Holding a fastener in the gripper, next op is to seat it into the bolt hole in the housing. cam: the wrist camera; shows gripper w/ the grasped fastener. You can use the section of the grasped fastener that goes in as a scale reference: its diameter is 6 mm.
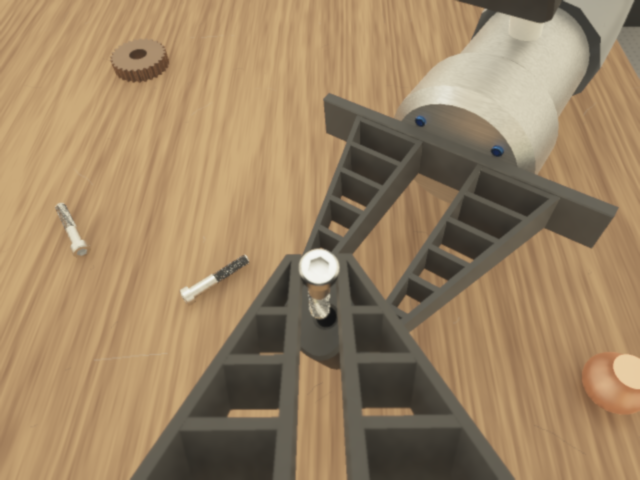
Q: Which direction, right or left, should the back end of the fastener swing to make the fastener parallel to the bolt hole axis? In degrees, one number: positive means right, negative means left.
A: -14.7
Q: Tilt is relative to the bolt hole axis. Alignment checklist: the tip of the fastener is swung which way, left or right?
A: left
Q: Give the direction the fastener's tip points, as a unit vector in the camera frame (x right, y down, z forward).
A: [0.00, 0.40, 0.92]
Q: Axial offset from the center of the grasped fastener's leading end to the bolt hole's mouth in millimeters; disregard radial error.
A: 8.1 mm
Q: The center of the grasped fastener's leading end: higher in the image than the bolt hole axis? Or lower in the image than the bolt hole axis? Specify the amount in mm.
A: Higher, 0.3 mm
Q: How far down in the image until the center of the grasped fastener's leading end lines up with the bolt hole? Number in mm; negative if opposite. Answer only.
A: 0.3
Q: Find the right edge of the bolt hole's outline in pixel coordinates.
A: (336, 315)
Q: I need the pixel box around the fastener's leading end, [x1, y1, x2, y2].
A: [310, 300, 328, 318]
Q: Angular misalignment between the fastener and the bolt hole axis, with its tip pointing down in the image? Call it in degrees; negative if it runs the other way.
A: 1.4
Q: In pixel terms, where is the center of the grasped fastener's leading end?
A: (319, 309)
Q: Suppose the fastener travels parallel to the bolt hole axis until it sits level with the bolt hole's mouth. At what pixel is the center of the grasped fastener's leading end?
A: (325, 315)
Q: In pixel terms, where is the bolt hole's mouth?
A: (325, 316)
